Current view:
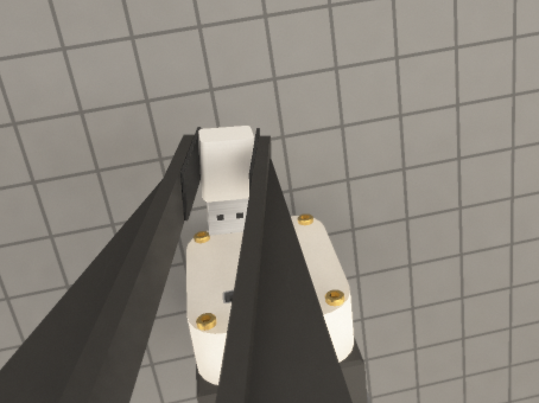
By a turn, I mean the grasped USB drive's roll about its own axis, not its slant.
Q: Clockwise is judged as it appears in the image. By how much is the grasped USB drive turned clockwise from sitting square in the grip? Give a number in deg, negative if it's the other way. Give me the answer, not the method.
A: -13

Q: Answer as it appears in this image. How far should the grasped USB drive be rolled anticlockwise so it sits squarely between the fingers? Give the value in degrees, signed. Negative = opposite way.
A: -13

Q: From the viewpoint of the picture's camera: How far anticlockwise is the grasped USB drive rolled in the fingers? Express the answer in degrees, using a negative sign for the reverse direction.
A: 13
